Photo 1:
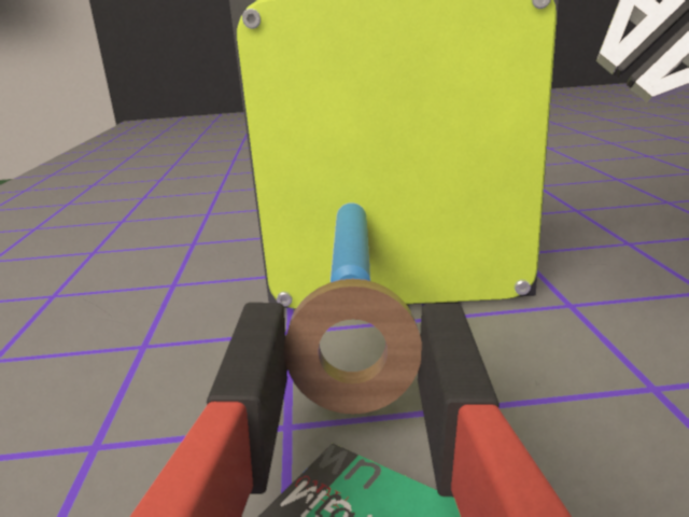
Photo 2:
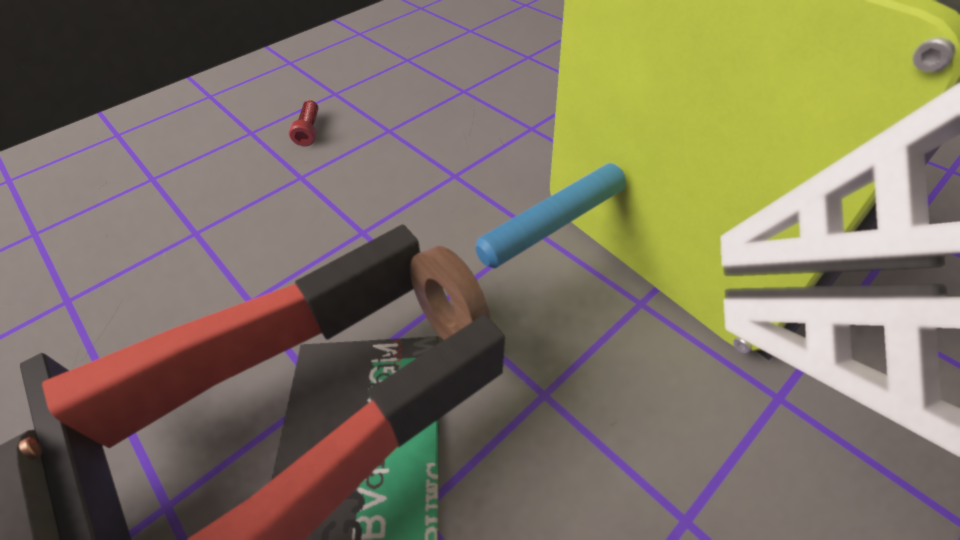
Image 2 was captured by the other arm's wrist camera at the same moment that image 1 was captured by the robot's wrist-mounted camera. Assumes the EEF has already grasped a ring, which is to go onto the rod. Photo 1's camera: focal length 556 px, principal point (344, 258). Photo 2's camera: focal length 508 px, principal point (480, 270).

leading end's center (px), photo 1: (352, 341)
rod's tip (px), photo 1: (350, 286)
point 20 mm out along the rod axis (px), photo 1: (349, 325)
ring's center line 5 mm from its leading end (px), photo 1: (352, 349)
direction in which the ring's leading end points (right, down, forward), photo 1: [0.00, -0.25, 0.97]
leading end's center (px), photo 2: (457, 293)
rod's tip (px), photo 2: (482, 256)
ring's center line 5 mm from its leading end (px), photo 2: (443, 301)
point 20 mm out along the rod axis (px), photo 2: (426, 289)
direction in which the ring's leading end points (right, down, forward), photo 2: [0.78, -0.41, 0.48]
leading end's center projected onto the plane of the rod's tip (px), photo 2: (483, 277)
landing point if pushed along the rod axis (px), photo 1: (352, 321)
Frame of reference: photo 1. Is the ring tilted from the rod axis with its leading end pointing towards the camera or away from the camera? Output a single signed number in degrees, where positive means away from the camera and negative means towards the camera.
7.8
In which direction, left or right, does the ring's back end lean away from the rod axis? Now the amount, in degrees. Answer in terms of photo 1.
right, 1.0°
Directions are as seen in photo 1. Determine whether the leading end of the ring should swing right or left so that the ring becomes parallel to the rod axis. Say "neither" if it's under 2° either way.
neither
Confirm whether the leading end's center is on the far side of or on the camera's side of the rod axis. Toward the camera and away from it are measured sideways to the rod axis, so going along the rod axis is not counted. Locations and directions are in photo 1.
far side
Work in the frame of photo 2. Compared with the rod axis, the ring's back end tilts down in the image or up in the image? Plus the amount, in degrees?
up, 3.1°
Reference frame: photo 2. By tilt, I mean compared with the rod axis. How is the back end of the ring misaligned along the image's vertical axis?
Tilted up
